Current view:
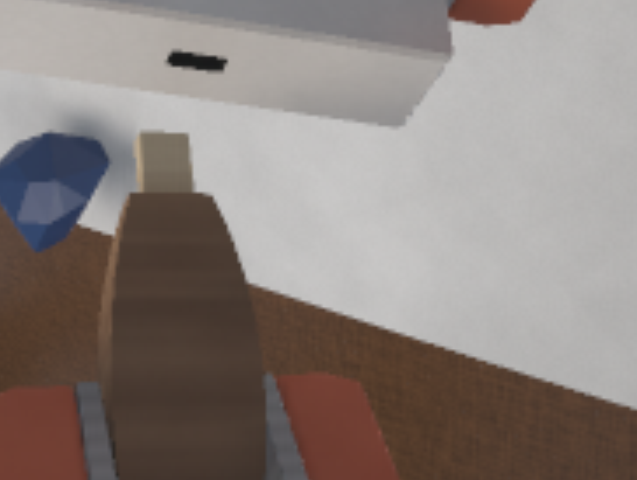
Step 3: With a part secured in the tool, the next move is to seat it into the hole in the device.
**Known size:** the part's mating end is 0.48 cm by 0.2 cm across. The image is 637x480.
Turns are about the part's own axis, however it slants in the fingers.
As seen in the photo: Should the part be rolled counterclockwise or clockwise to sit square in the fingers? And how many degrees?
Counterclockwise, 3°
